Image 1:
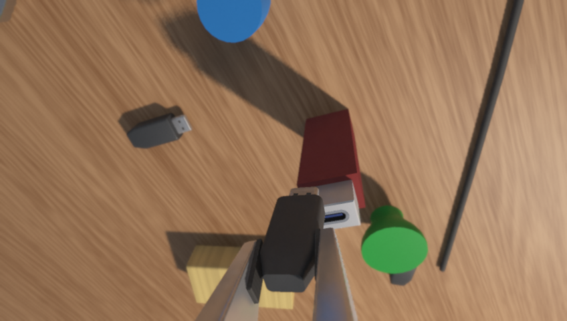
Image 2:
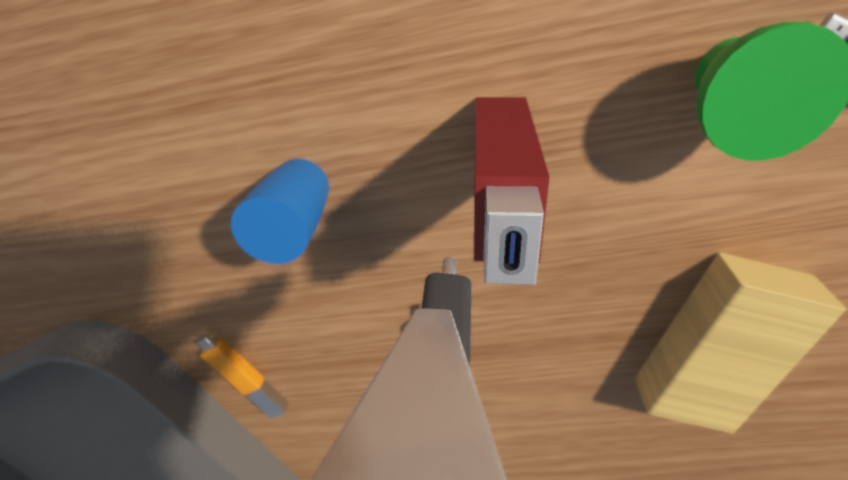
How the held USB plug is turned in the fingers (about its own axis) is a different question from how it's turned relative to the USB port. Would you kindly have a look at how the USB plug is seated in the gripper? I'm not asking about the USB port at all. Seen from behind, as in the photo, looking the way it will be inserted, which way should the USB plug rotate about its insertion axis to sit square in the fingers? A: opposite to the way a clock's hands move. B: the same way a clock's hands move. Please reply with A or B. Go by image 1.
A

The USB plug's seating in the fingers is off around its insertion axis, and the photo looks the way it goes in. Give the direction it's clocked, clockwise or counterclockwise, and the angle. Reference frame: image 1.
clockwise, 5.9°

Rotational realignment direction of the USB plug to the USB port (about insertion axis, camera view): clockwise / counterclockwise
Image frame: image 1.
counterclockwise

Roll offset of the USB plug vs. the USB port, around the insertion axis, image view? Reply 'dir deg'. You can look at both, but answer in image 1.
cw 5.9

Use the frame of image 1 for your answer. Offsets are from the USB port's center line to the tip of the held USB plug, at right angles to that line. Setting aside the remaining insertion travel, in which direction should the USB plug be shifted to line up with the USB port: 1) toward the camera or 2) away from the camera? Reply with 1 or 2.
2

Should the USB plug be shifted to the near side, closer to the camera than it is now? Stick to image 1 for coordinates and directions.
No

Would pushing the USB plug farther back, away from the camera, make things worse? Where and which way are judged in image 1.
No

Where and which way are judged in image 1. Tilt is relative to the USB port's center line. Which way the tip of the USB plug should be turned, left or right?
It should be turned to the left.

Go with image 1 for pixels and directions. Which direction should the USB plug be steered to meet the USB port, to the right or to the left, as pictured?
It should be steered to the right.
